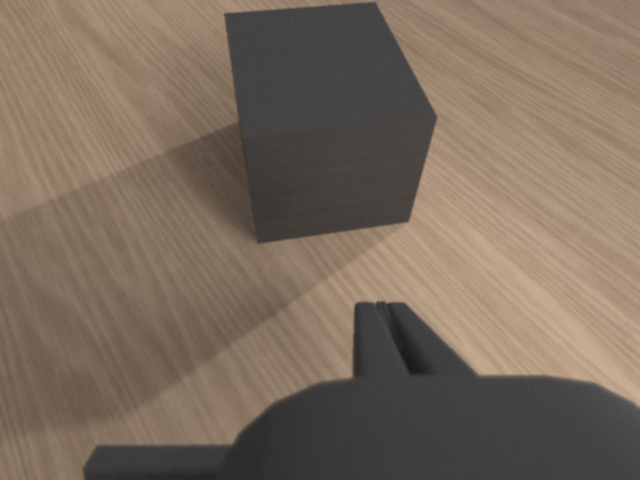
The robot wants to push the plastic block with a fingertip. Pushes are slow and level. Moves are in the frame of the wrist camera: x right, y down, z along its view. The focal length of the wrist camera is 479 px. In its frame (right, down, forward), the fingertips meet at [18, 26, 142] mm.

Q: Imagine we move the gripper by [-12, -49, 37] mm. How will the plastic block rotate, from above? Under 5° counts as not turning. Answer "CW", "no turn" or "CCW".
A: no turn

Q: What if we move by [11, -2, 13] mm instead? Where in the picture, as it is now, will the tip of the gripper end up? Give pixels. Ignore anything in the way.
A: [408, 313]
